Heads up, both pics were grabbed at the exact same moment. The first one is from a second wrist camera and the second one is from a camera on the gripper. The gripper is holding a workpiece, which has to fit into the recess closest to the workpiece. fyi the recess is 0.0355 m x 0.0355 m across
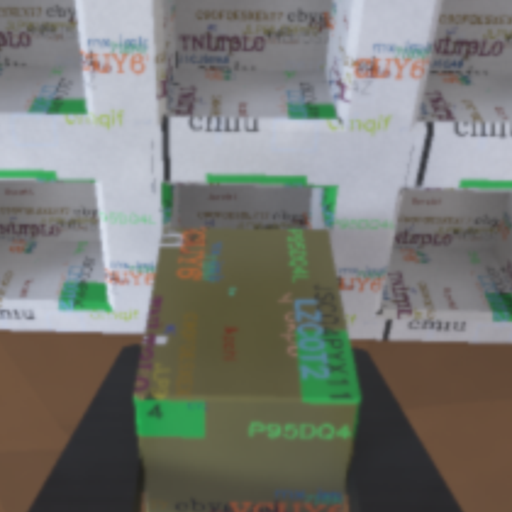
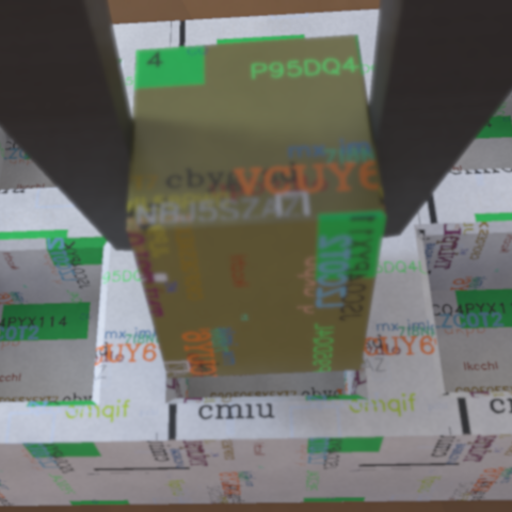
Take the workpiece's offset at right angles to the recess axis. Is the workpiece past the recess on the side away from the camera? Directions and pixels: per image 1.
Yes
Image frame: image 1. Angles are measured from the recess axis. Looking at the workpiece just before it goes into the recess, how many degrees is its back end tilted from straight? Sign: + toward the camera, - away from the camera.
+2°
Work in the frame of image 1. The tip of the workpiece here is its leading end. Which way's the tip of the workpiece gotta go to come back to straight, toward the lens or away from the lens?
Toward
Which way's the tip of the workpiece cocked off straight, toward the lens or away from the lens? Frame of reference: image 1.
Away
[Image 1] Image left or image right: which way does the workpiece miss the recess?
Image left
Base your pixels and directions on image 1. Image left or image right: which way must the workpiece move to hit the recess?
Image right
